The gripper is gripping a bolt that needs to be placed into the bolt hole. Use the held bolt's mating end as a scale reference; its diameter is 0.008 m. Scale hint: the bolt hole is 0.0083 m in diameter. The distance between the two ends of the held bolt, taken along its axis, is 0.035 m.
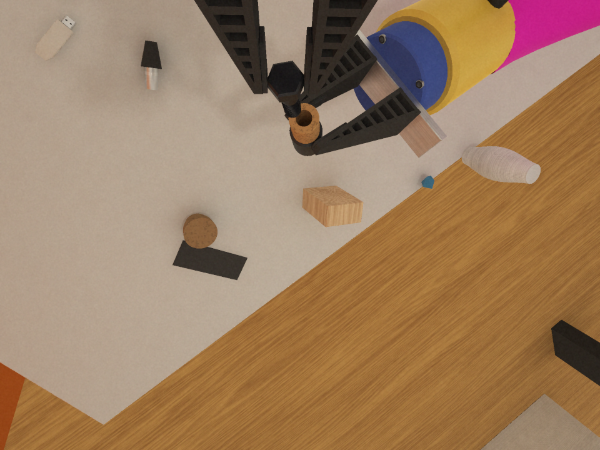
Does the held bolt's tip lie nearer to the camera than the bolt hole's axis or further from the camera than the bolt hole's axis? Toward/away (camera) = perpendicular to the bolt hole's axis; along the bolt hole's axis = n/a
Further
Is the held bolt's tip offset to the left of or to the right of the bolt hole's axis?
Left
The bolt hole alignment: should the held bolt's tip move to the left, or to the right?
Right
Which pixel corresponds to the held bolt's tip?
[292, 109]
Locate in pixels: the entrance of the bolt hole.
[303, 118]
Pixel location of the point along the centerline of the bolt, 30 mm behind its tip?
[286, 83]
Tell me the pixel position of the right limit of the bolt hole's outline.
[312, 116]
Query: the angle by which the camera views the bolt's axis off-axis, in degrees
19 degrees
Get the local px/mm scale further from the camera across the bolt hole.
2.0
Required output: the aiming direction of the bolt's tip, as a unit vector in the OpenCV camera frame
[0.06, 0.02, 1.00]
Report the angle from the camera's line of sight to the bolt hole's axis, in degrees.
17 degrees
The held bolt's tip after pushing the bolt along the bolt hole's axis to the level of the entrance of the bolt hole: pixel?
[294, 118]
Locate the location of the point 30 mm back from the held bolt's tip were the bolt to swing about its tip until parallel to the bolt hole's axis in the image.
[286, 83]
